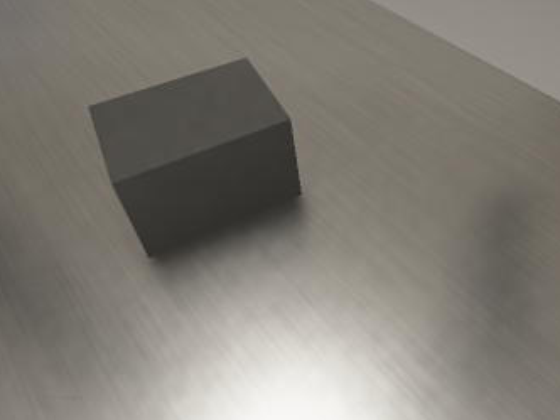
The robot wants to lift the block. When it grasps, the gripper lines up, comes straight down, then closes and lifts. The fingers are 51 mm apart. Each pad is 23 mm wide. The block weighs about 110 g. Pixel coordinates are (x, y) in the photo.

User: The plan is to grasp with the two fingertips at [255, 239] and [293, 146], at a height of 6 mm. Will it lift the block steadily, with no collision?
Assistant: No
